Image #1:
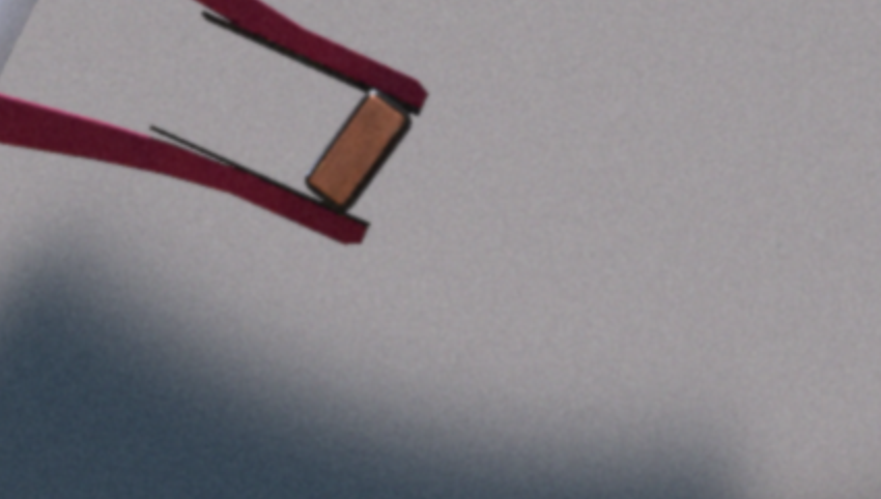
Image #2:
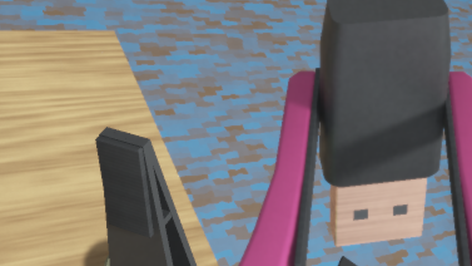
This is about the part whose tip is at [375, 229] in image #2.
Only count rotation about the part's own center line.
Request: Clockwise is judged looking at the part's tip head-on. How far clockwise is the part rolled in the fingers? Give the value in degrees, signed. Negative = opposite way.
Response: 12
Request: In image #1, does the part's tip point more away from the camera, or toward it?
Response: Toward
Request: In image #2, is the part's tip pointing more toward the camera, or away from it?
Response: Away
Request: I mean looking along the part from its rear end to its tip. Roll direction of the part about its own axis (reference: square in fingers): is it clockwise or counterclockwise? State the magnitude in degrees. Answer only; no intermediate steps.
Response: 12 degrees counterclockwise
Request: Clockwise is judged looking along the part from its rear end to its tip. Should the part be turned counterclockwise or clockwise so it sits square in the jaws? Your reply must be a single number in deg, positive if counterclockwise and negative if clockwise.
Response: -12
